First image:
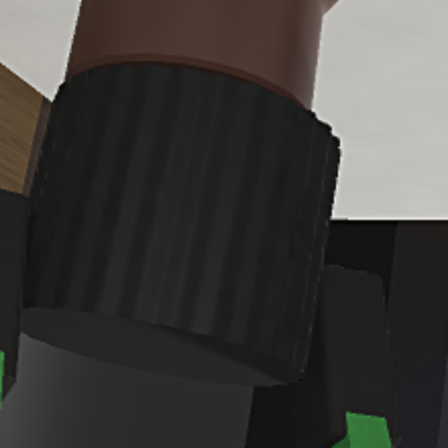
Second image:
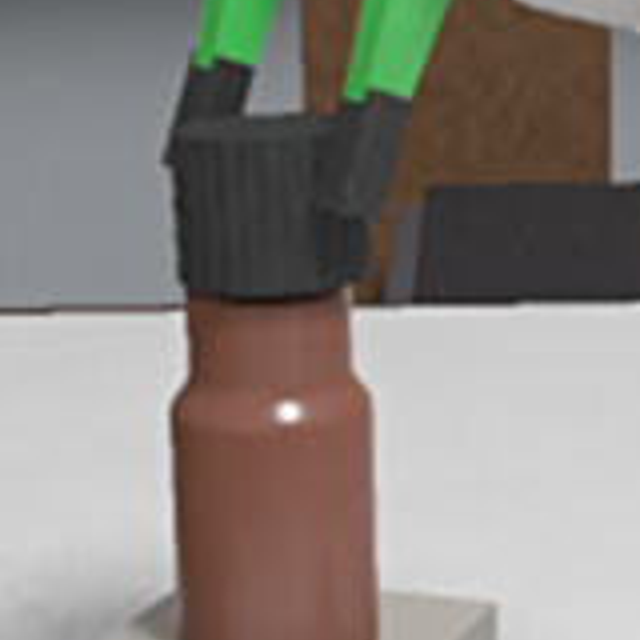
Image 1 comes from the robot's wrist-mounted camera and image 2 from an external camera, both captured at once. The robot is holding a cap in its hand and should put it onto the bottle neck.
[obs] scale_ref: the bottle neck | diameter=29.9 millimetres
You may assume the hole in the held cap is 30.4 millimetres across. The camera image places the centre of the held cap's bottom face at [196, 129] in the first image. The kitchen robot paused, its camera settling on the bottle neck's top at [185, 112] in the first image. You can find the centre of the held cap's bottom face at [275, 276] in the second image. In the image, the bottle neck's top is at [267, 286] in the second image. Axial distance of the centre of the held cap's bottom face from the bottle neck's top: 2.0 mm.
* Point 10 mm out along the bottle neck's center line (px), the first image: [171, 191]
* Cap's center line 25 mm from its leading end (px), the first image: [154, 334]
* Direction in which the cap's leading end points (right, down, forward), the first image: [0.20, -0.91, 0.38]
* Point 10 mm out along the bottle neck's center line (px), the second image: [265, 231]
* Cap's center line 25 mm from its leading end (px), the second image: [267, 137]
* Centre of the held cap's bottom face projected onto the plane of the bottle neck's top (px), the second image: [275, 286]
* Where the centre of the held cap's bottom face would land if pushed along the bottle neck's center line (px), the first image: [199, 114]
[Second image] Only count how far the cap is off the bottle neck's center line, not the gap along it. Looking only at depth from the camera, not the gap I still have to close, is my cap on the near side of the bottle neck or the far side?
It's on the near side.
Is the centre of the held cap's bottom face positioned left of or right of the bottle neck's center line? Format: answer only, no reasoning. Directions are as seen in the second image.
Right
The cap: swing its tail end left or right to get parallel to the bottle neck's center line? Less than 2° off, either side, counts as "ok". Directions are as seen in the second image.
ok
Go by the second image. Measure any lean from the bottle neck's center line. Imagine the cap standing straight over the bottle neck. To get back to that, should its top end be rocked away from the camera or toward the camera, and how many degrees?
Toward the camera, 1.7 degrees.
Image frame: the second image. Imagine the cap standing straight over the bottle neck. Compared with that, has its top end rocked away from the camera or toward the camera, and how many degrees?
Away from the camera, 1.7 degrees.
